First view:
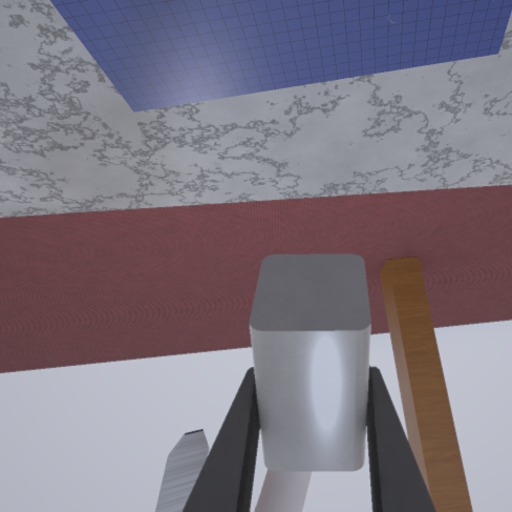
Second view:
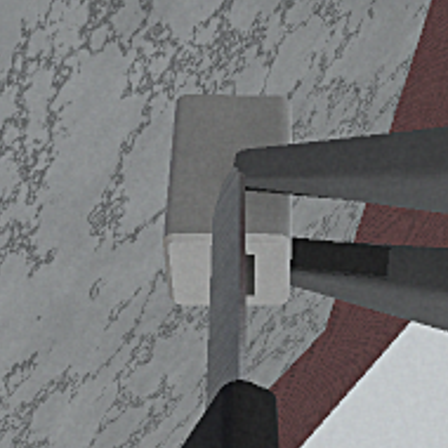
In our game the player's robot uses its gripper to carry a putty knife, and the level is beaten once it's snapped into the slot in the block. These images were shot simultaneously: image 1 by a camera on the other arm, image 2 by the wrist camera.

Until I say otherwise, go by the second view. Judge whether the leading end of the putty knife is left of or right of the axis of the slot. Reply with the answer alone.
Left
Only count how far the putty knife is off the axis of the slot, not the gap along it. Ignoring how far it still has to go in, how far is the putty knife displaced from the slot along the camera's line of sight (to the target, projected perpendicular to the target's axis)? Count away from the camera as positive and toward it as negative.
-31.8 mm
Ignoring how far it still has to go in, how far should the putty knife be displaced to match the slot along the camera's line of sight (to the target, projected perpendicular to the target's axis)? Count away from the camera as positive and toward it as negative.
+31.8 mm
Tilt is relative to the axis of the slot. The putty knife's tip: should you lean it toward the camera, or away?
toward
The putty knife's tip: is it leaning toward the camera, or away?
away
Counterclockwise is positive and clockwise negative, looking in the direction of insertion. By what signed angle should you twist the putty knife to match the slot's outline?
+29°
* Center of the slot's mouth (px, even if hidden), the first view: [316, 437]
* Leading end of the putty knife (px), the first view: [194, 431]
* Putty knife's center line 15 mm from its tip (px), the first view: [184, 468]
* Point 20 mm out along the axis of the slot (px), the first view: [317, 485]
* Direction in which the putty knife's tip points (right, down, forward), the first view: [0.29, -0.86, -0.42]
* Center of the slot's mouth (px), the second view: [243, 275]
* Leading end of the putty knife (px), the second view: [228, 175]
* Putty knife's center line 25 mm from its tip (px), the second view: [227, 244]
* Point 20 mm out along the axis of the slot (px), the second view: [241, 350]
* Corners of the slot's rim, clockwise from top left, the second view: [232, 254], [254, 254], [255, 296], [233, 296]
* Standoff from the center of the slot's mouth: 0.8 mm
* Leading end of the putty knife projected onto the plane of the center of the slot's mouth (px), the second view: [229, 172]
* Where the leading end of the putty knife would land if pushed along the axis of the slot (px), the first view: [193, 429]
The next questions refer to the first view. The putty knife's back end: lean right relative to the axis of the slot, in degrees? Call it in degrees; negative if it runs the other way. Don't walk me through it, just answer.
-17
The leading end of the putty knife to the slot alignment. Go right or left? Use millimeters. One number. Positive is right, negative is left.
30.5
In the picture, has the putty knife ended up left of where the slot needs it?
Yes
